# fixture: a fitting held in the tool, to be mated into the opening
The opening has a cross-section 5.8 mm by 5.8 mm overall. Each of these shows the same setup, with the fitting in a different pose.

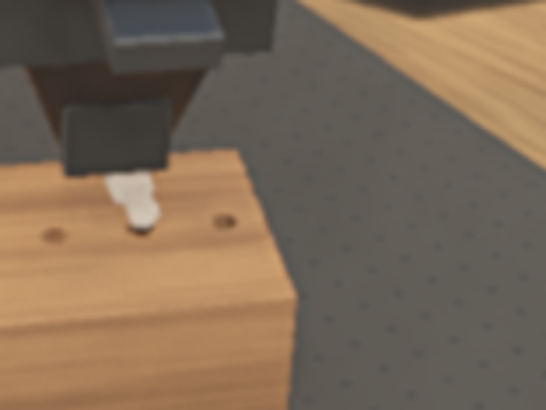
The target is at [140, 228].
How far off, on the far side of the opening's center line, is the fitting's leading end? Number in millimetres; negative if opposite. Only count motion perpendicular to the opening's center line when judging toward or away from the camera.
0.1
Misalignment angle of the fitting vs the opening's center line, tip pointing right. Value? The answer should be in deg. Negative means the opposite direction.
21
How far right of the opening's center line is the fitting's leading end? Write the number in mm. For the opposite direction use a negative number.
1.1

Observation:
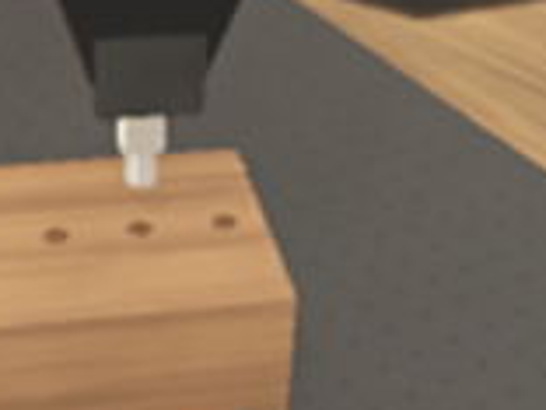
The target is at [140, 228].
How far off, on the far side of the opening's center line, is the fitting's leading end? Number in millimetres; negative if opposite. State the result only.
0.0
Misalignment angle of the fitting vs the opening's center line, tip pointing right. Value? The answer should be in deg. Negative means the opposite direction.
0
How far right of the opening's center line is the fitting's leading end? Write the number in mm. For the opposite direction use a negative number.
0.0

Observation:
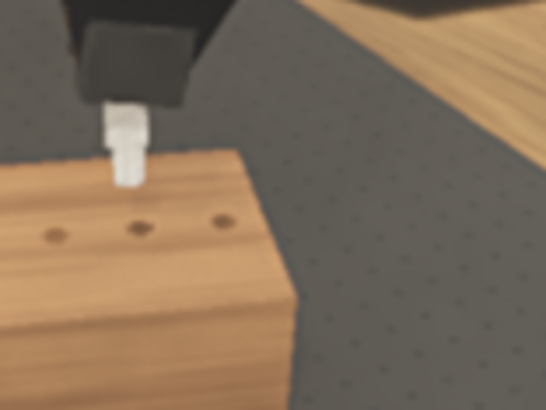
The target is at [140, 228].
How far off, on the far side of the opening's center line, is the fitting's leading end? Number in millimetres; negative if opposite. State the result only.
-1.7
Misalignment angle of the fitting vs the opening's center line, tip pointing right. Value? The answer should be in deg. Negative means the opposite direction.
4
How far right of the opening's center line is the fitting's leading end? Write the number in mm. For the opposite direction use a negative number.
-2.1

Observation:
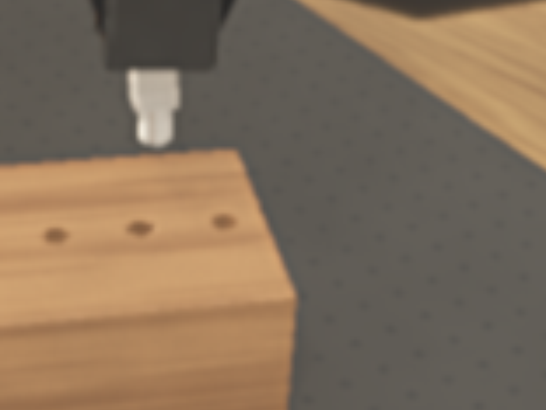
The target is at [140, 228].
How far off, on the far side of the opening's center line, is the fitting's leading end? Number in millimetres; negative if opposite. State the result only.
-1.0
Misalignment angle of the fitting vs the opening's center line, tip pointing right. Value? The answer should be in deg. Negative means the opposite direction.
3
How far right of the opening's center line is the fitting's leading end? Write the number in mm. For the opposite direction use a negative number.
2.8

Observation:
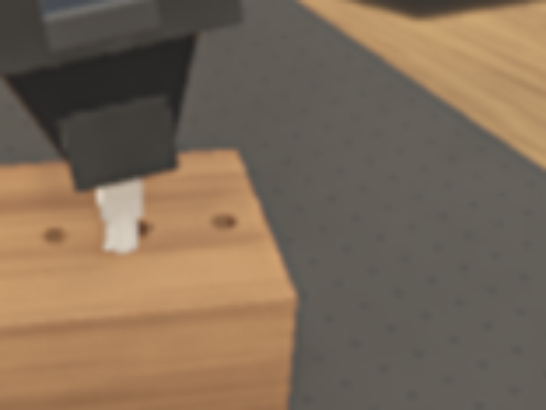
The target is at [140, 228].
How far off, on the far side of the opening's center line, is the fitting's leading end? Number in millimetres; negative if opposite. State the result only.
-6.6
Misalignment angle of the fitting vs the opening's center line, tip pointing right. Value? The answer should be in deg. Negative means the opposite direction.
1
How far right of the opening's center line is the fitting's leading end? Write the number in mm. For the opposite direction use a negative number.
-3.7

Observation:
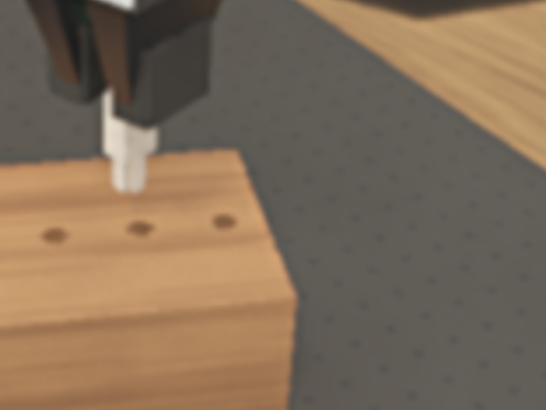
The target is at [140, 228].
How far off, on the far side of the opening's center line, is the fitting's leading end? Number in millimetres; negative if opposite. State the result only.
-0.9
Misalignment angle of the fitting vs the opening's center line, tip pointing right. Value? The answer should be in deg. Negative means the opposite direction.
0
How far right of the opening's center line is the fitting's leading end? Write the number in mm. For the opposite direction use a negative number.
-2.2

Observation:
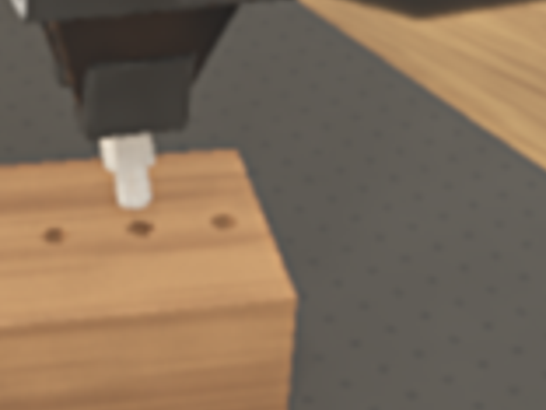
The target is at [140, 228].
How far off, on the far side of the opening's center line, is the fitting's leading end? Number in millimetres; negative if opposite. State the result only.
-1.8
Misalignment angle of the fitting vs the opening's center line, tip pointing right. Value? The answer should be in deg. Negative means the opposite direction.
8
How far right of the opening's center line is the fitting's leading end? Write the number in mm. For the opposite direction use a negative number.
-1.1
